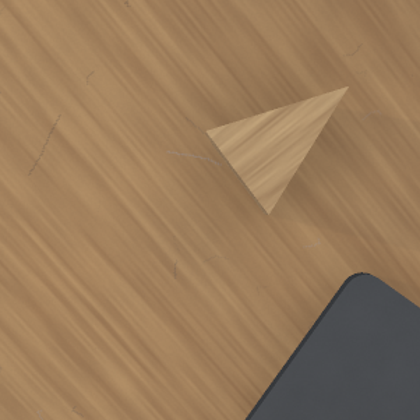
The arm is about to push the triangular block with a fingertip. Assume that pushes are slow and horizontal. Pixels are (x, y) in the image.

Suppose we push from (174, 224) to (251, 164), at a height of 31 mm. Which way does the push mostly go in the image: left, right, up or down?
right

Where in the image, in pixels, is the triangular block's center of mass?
(271, 150)

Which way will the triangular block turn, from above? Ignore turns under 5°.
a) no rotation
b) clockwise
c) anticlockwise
a
